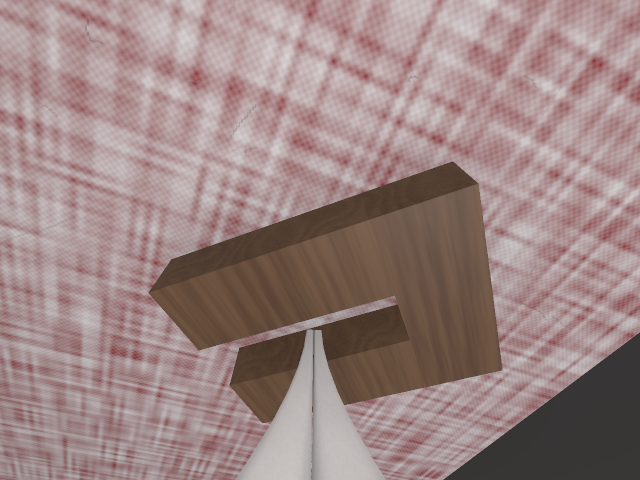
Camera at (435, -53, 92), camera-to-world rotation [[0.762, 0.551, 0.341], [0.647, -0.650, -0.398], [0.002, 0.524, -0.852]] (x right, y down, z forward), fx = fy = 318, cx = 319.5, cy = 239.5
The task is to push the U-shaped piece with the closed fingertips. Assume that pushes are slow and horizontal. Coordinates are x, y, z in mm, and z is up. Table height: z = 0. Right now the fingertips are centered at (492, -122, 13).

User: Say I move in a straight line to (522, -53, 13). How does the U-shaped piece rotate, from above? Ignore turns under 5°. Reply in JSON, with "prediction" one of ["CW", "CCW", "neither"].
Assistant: {"prediction": "neither"}

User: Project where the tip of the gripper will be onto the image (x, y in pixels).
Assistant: (535, 262)

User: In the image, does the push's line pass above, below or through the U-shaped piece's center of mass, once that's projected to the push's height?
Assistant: Through it
